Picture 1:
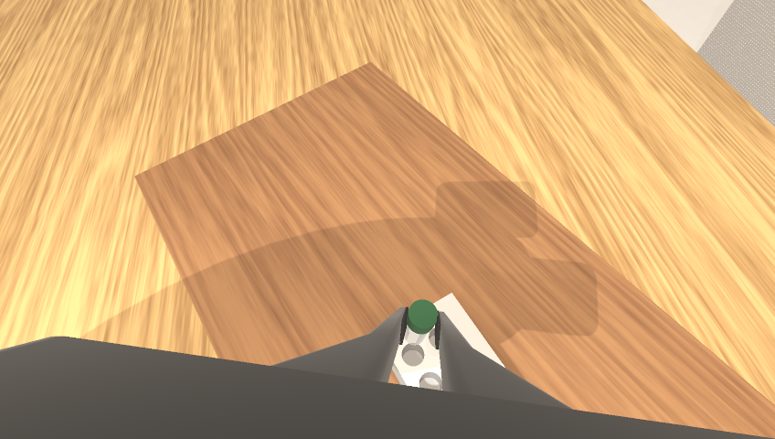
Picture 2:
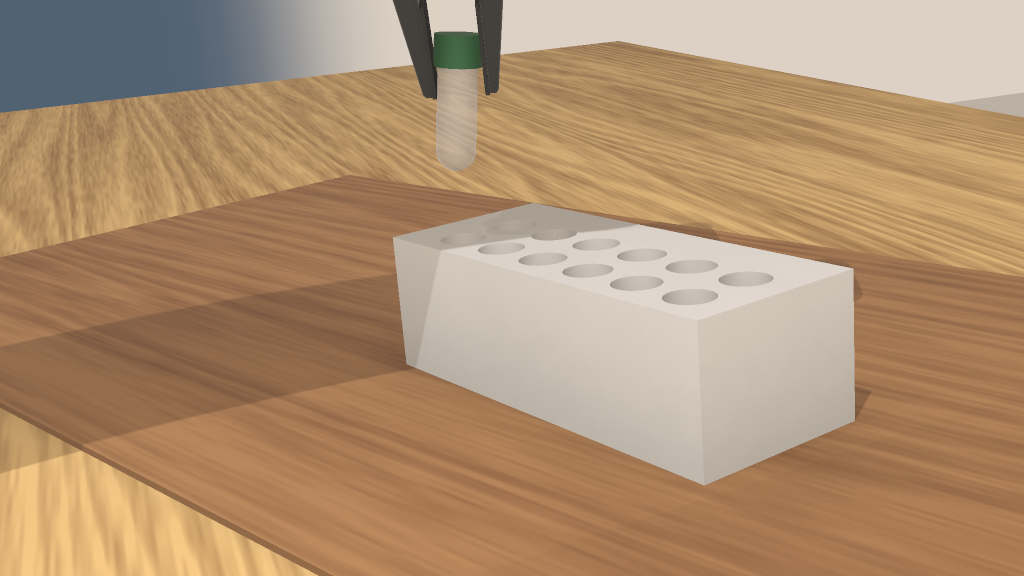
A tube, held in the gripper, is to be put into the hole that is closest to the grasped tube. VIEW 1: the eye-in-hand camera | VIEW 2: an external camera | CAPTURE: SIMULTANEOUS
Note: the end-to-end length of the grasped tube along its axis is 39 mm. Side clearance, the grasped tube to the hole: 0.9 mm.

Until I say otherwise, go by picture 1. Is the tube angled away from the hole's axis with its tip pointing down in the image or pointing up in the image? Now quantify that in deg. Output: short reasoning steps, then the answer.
Tip at (413, 336)
30 mm back along its center line: (420, 319)
If it were straight, that would be at (413, 319)
The difference has a component of 0.5 px down in the image
At about 2.06 px/mm, that's 0.5 / 2.06 = 0.2 mm
Its upper end leans asin(0.2 / 30) = 0° that way
Final answer: 0°

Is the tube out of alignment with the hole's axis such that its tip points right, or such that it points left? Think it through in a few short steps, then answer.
Tip at (413, 336)
30 mm back along its center line: (420, 319)
If it were straight, that would be at (413, 319)
The difference has a component of 6.9 px right
At about 2.09 px/mm, that's 6.9 / 2.09 = 3.3 mm
Its upper end leans asin(3.3 / 30) = 6° that way, so its tip points left
Final answer: left

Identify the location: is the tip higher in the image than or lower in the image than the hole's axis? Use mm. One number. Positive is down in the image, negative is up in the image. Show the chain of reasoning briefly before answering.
Tip at (413, 336), hole at (412, 354)
Gap along the axis ≈ 19.3 mm
Pushed straight in, it lands at (412, 345)
Its miss has a component of 8.7 px up in the image
Scale that way ≈ 1.76 px/mm
Offset = 8.7 / 1.76 = 4.9 mm
Final answer: -4.9

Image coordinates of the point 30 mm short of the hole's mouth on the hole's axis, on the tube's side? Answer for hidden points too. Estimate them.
(413, 340)

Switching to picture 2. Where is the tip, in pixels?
(455, 170)

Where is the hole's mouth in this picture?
(463, 238)

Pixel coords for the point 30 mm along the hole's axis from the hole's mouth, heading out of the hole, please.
(453, 136)

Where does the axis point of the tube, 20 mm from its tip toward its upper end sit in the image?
(457, 100)

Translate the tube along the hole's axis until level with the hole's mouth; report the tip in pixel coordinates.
(461, 234)
